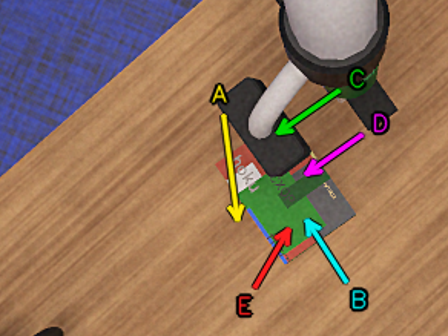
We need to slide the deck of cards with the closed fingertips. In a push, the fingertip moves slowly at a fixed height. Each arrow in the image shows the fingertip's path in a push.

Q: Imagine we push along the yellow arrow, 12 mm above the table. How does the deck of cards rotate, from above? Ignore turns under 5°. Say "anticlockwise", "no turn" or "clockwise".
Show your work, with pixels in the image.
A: The push goes from (223, 115) to (237, 219).
In the image, it goes mostly down.
The center of mass is at (286, 189).
The push's line passes left of the center of mass.
Pushing down, left of the center of mass, turns it counterclockwise.
Answer: anticlockwise
